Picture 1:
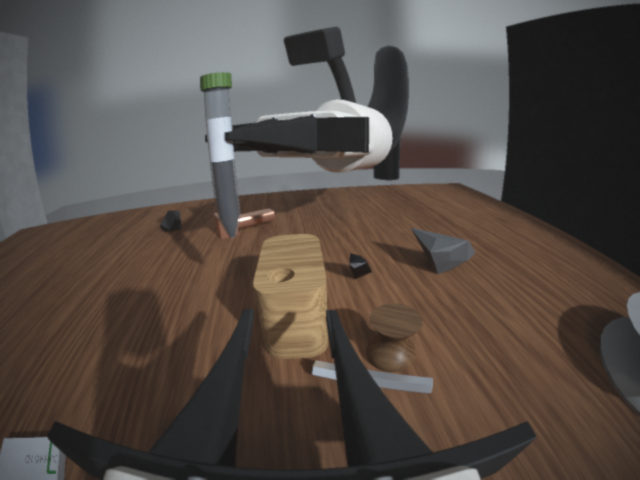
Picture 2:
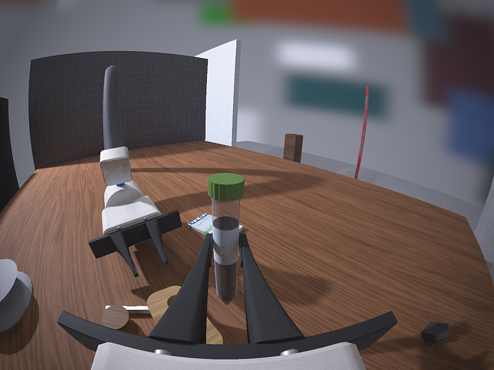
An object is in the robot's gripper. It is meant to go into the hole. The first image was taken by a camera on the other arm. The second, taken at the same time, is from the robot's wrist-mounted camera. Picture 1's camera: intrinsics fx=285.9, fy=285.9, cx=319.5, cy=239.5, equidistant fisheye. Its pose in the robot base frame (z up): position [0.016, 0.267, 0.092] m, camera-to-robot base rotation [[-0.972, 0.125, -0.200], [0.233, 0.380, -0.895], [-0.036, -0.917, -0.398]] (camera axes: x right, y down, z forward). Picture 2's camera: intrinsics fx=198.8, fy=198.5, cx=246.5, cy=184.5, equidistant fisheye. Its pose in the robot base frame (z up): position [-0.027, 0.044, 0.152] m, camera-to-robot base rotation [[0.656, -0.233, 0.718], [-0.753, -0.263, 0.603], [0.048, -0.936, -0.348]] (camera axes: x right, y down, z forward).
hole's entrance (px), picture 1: (280, 274)
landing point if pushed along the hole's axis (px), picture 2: (227, 310)
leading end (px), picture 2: (227, 303)
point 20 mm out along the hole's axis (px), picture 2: (171, 286)
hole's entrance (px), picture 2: (176, 301)
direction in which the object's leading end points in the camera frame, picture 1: [0.04, 0.92, 0.40]
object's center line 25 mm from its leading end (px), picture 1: (226, 196)
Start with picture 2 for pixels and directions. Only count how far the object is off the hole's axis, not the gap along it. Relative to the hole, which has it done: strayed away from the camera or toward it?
toward
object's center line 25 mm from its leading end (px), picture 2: (226, 281)
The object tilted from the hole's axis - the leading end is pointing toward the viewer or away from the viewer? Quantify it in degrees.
0°
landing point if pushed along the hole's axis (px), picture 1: (235, 253)
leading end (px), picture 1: (232, 237)
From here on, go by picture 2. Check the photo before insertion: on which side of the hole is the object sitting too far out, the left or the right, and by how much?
The right, 37.9 mm
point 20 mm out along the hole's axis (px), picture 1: (276, 238)
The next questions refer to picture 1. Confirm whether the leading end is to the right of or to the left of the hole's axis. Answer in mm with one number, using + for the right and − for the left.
-23.2
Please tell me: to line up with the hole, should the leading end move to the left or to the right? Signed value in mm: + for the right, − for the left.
23.2
